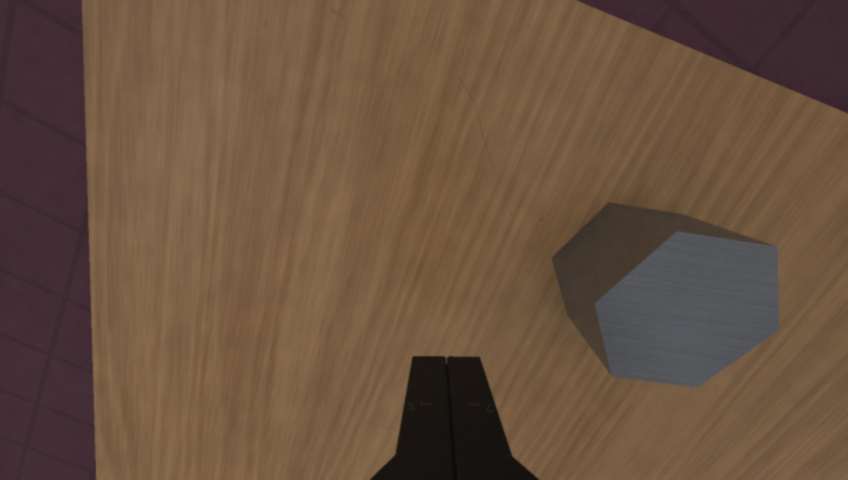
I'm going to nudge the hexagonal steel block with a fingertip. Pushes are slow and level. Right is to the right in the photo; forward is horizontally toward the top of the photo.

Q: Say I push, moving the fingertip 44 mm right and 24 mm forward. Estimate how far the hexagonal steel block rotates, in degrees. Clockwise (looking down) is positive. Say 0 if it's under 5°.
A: 22
